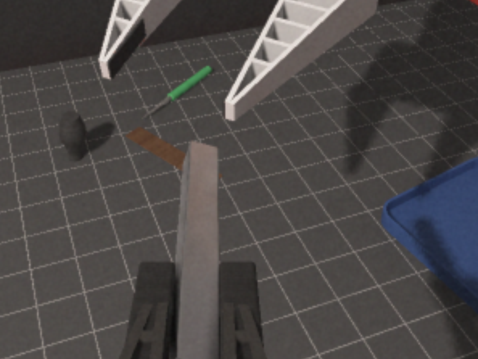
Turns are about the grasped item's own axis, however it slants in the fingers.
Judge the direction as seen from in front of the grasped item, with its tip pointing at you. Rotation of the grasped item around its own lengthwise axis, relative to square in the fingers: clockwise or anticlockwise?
Anticlockwise
